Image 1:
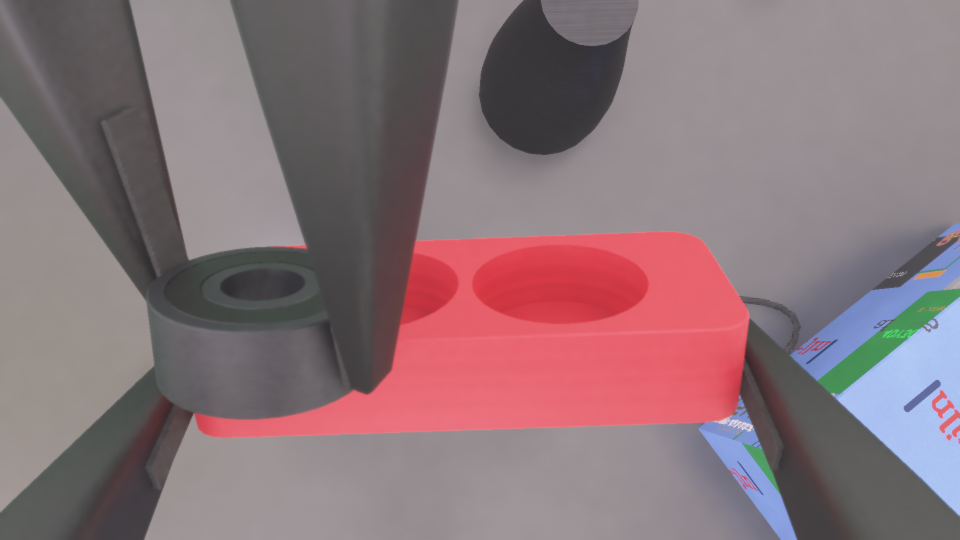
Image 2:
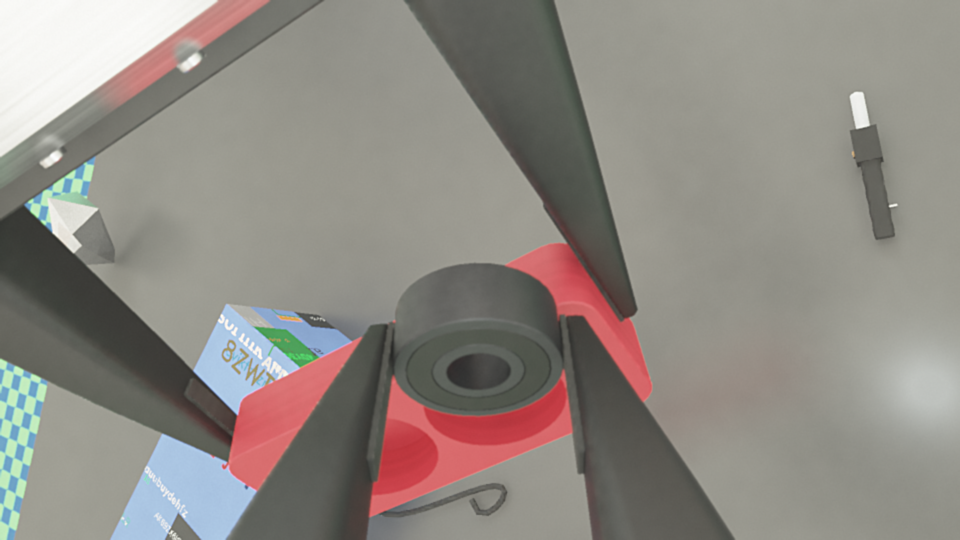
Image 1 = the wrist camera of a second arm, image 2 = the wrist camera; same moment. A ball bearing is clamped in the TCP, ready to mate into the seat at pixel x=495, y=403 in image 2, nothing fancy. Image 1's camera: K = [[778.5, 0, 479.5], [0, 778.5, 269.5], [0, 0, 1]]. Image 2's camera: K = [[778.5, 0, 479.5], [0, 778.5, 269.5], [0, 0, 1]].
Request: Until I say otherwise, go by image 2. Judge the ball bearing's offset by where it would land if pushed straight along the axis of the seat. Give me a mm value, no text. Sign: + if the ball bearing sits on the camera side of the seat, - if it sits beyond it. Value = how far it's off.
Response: 31
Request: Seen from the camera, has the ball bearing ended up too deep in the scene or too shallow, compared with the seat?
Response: Too shallow
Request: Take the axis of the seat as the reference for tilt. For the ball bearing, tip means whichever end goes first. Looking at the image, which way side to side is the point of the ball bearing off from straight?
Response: Right
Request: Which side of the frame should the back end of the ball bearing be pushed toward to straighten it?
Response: Right
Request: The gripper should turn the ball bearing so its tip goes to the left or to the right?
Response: So the tip goes to the left.
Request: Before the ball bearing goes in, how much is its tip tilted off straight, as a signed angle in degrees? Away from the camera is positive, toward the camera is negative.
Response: -6°
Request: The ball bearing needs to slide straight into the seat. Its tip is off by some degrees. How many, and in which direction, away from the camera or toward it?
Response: 6 degrees, toward the camera.
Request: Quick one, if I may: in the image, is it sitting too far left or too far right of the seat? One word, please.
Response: left
